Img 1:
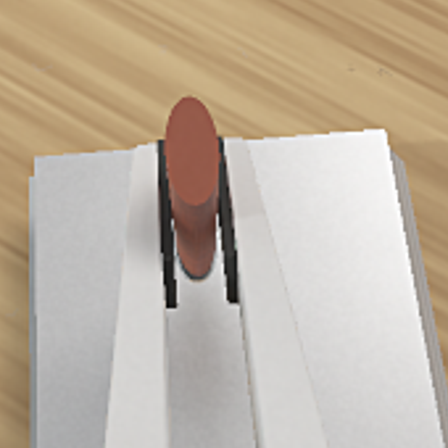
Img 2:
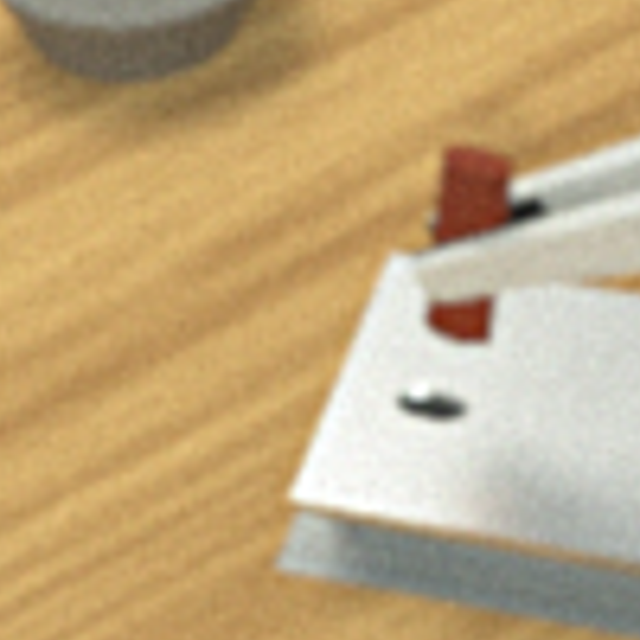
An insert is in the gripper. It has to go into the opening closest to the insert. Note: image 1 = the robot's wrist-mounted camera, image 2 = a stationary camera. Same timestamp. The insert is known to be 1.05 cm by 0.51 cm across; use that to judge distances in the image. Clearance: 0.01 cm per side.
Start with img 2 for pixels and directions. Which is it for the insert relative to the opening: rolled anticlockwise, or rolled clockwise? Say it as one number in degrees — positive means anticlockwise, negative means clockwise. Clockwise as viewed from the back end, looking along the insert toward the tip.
-1
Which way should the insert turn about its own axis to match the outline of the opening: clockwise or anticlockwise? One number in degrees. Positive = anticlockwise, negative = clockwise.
1
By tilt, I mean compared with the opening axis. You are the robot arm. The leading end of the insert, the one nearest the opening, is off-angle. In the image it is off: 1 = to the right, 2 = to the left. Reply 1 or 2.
2
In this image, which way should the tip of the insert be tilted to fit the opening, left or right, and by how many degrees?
Right, 8 degrees
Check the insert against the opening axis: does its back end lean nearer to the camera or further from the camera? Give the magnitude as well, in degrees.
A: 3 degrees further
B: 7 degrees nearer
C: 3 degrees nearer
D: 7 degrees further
C
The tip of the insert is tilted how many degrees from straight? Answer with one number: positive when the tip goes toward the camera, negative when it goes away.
-3°
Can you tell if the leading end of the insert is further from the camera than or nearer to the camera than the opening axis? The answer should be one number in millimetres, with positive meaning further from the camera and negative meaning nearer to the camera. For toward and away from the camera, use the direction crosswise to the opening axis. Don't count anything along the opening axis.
-2
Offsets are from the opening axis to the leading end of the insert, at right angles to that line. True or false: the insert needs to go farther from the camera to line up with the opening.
True
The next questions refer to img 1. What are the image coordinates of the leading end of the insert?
[195, 233]
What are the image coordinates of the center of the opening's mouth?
[194, 242]
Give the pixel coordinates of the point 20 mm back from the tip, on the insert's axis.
[193, 192]
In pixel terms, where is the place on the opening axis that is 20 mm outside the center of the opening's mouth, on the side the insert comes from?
[191, 185]
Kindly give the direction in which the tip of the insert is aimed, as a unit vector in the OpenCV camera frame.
[0.05, 0.38, 0.93]
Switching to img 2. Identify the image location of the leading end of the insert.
[457, 330]
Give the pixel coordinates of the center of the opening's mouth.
[431, 405]
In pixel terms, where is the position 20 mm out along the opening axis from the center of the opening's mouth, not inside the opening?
[423, 310]
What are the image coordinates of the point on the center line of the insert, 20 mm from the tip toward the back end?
[468, 237]
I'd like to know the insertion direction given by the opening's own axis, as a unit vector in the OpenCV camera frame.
[0.08, 0.80, 0.60]
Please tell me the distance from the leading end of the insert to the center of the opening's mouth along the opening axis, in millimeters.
17 mm
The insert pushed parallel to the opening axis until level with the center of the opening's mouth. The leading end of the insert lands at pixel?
[464, 410]
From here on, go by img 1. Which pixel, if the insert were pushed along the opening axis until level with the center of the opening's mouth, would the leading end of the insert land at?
[198, 277]
